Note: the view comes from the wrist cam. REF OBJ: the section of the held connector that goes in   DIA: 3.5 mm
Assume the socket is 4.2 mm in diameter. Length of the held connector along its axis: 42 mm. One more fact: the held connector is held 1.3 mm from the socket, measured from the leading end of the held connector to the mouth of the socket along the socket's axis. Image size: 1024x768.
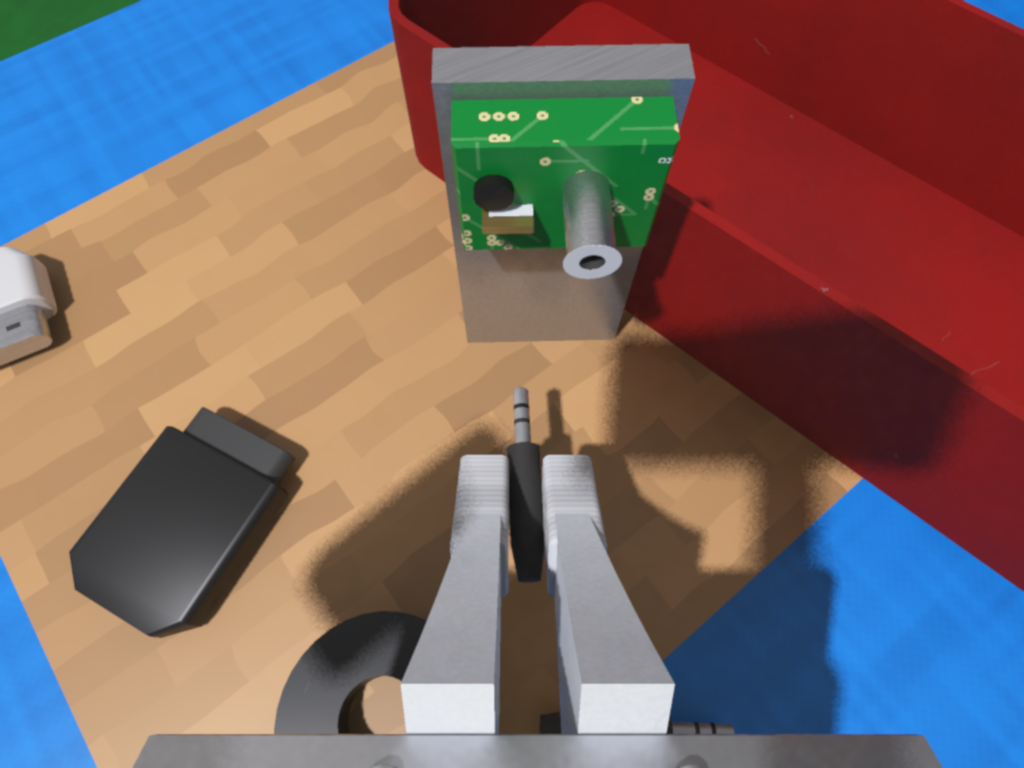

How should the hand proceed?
Swing the held connector's rear end 3° away from the camera, pivoting on its leading end. Shift the held connector 15 mm right and 47 mm toward the camera. Then push it straight in.
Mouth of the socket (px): (592, 262)
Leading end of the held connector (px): (520, 389)
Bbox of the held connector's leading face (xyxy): [515, 386, 525, 391]
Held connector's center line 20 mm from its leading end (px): (524, 474)
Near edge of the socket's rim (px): (592, 254)
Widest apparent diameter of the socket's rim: 27 px
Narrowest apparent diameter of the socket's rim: 15 px
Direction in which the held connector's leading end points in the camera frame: [-0.04, -0.90, 0.44]
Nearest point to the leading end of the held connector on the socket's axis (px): (592, 269)
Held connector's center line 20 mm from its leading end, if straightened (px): (523, 475)
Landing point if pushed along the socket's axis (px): (520, 384)
